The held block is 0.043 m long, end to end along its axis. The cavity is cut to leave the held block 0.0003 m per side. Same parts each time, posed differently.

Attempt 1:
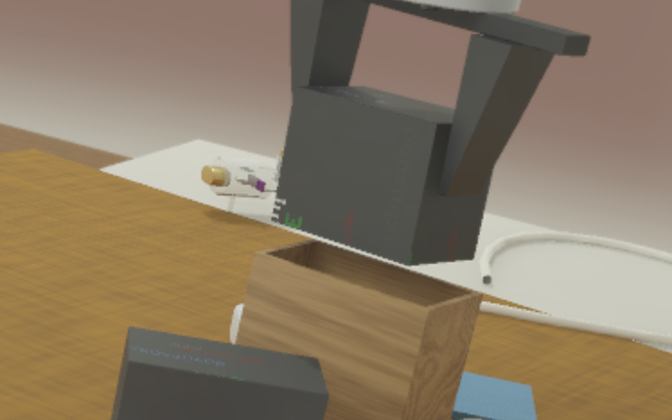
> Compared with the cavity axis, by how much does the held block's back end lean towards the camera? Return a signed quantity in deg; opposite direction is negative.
-1

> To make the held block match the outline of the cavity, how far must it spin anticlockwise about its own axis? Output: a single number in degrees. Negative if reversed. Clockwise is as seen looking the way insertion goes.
11

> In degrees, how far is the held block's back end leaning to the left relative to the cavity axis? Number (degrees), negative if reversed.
2

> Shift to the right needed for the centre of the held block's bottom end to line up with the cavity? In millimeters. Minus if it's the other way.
2

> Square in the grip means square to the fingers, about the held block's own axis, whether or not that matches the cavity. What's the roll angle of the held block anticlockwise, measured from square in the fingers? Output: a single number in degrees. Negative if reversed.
0

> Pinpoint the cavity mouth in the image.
[368, 272]

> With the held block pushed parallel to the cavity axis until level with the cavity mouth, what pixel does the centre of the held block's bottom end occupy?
[366, 260]

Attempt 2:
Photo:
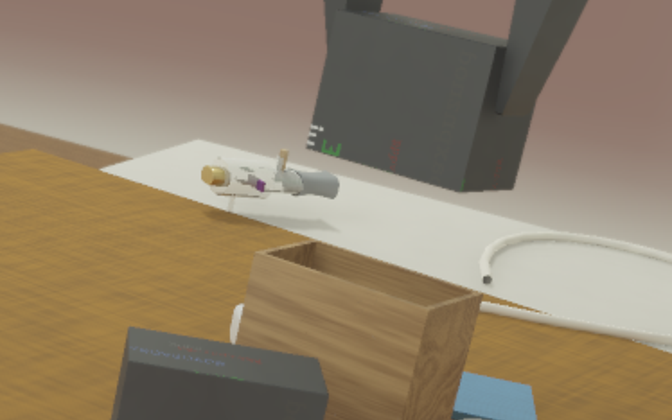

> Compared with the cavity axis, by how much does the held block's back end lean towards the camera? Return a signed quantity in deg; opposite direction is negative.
-3

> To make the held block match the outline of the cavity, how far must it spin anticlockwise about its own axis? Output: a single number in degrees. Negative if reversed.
5

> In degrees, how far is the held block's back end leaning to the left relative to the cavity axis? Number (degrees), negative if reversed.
0

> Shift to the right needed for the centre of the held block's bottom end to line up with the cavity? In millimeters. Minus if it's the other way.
-4

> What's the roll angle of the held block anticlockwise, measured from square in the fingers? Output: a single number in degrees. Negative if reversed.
0

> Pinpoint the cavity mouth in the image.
[368, 272]

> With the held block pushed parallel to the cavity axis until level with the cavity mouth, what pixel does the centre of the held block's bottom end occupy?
[385, 264]

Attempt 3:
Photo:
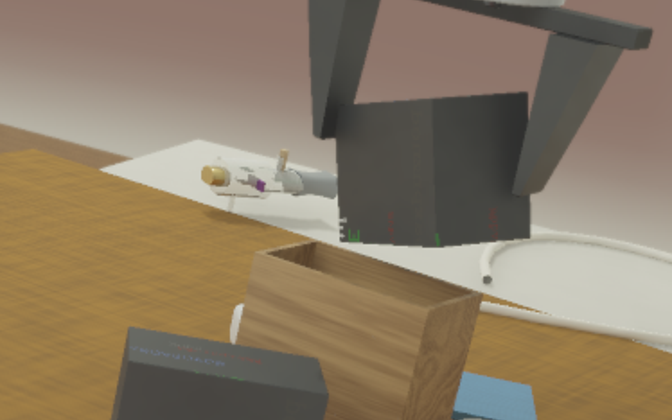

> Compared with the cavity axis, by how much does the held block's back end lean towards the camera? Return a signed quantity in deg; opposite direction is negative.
-8

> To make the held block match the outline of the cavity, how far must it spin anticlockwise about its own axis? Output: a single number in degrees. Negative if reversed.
32

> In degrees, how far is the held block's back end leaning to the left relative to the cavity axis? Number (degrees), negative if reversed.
15

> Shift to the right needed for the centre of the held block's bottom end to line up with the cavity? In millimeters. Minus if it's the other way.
-16

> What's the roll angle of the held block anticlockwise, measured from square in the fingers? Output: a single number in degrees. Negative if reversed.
-32

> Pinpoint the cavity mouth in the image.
[368, 272]

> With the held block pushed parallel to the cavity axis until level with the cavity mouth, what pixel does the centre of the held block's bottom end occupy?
[423, 276]

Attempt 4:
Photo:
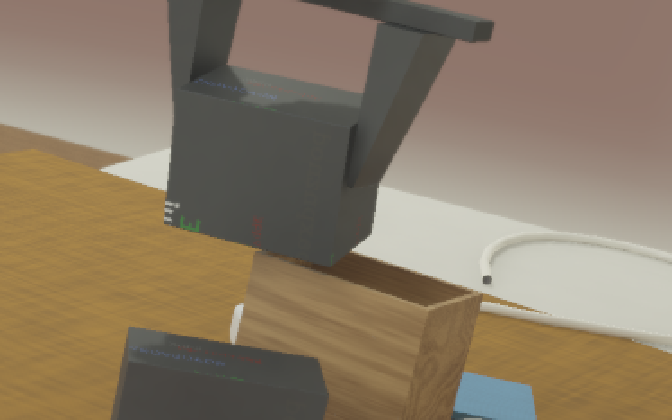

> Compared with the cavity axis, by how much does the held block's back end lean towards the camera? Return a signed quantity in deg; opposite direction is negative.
8

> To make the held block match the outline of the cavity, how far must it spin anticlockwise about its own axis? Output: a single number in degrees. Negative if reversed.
-8

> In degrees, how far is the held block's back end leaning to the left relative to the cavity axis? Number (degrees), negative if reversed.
4

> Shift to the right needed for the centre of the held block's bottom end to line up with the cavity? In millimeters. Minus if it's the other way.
33

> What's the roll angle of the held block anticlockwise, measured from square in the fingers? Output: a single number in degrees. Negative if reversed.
8

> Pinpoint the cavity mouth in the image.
[368, 272]

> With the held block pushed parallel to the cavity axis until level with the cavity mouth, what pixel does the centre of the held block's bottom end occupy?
[262, 252]

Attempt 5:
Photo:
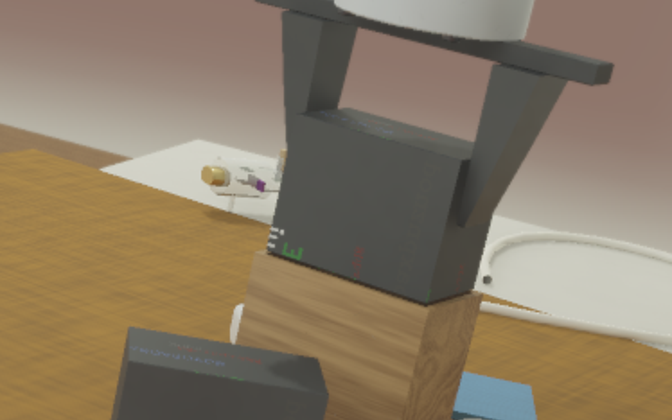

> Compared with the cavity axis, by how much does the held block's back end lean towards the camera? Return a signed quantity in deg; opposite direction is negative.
0

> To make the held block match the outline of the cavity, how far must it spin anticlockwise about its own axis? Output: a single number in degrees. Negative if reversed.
0

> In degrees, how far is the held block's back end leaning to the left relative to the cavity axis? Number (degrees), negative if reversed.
0

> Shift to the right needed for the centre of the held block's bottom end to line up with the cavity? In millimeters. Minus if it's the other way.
0

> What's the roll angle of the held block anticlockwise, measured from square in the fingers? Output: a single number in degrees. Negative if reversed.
0

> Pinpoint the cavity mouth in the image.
[368, 272]

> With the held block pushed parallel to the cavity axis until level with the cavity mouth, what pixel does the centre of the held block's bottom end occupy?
[368, 272]

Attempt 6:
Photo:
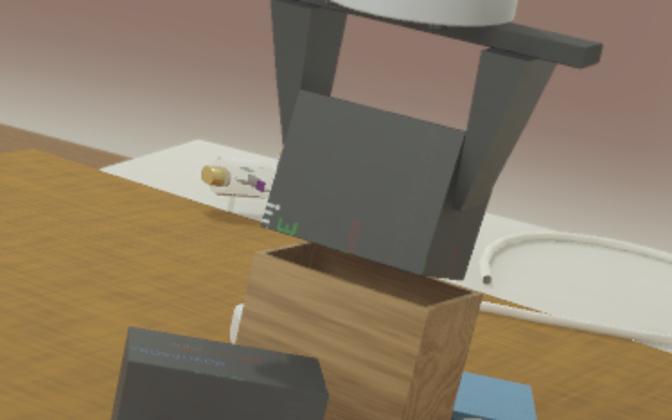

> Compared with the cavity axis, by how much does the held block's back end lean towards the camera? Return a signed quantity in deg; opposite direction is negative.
-10

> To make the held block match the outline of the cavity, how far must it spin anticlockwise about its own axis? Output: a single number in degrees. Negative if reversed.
0

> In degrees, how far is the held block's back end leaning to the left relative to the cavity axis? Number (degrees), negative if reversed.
-4

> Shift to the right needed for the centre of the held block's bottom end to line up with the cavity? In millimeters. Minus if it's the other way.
3

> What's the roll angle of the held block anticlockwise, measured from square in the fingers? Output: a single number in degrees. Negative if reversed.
0

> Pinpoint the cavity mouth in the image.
[368, 272]

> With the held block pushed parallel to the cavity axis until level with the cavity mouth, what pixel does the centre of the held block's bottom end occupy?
[357, 270]

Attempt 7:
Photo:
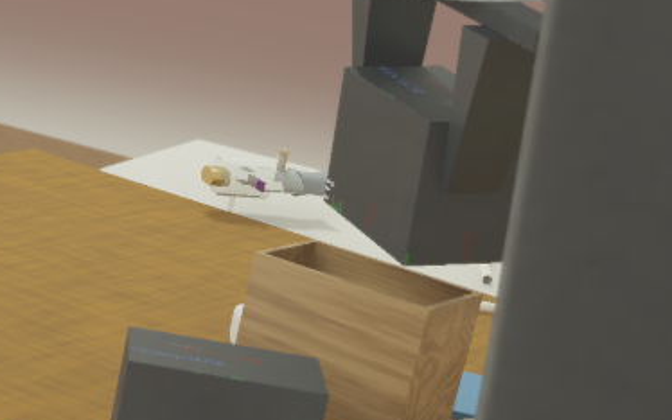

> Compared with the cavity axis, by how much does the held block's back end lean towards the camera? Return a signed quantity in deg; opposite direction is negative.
7

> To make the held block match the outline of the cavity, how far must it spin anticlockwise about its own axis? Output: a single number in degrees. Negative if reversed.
35

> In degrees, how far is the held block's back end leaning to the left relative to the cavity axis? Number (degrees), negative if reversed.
3

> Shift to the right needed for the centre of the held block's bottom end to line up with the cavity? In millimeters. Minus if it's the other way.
-9

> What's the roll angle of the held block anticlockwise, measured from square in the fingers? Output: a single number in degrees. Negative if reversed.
0

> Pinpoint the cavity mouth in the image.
[368, 272]

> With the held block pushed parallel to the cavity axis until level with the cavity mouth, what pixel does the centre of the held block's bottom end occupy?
[398, 280]

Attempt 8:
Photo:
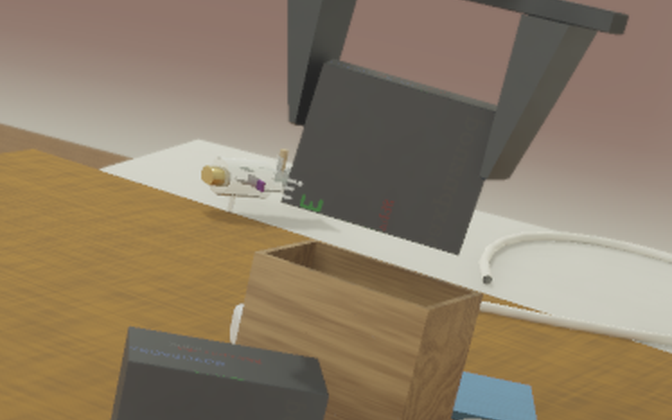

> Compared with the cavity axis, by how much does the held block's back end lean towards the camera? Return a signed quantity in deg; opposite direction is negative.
-5

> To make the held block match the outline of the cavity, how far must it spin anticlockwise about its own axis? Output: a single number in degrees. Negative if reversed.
-23

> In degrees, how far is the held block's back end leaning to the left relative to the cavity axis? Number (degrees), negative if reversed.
-5

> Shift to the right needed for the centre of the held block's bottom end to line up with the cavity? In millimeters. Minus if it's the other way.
3

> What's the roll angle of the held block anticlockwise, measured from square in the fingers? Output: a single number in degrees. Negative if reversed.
24

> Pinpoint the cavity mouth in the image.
[368, 272]

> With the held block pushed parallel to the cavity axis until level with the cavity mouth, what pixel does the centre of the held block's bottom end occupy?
[361, 266]
